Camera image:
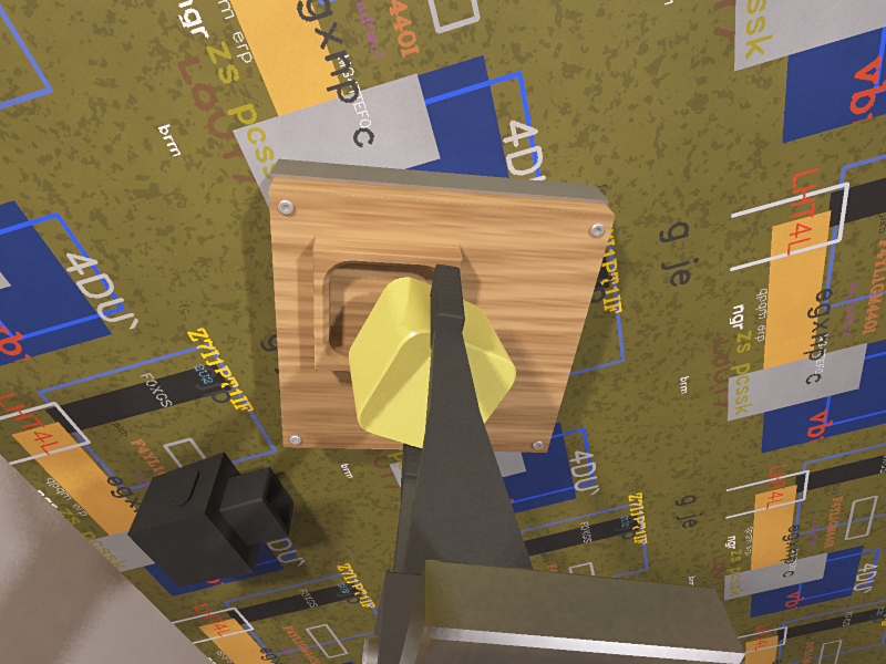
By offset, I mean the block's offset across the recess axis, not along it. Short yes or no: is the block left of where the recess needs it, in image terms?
No
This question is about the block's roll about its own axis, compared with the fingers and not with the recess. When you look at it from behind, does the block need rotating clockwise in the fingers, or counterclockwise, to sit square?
counterclockwise
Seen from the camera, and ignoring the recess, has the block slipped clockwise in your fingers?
Yes
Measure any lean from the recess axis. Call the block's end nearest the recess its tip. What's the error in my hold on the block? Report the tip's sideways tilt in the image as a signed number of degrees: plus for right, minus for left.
-8°
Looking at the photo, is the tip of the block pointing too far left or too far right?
It's pointing too far left.
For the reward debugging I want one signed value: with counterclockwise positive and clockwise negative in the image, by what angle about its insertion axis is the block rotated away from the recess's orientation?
-25°
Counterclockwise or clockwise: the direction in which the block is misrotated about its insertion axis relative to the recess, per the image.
clockwise
